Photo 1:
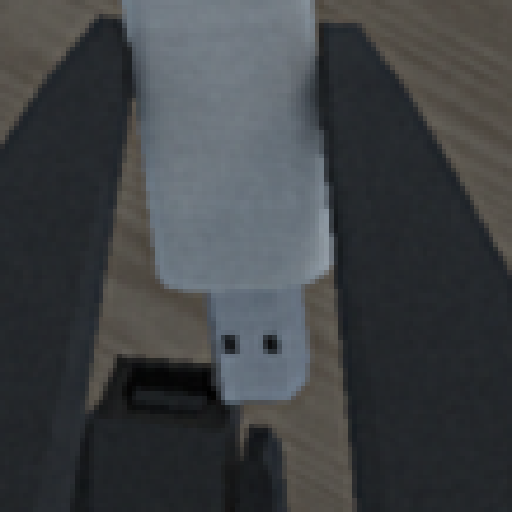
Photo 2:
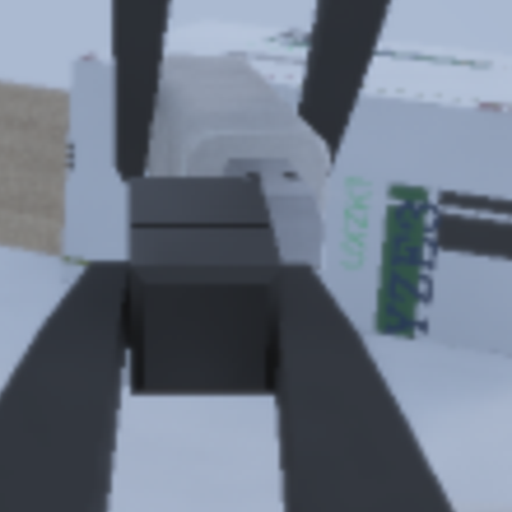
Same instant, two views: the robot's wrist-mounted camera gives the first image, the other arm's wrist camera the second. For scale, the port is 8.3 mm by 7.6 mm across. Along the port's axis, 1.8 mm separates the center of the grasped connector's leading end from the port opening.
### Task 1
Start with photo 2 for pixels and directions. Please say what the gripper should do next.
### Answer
Swing the grasped connector's back end 8 deg right, pivoting on its tip. Shift the grasped connector 7.9 mm left and 1.8 mm toward the camera. Then guide it straight in.
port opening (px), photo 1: (169, 391)
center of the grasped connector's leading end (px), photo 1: (261, 381)
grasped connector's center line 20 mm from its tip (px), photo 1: (238, 172)
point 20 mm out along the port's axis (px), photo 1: (174, 186)
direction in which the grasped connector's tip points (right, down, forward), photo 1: [0.10, 0.95, 0.28]
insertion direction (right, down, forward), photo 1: [-0.03, 0.95, 0.31]
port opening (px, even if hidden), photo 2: (193, 236)
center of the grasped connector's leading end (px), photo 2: (282, 232)
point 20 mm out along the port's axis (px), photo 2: (186, 172)
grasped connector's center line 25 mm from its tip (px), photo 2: (229, 158)
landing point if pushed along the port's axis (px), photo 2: (284, 238)
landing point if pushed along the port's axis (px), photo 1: (260, 400)
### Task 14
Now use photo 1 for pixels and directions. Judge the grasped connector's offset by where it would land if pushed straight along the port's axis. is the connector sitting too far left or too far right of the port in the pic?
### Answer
too far right
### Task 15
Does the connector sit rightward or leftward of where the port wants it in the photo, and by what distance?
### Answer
Rightward, 8.0 mm
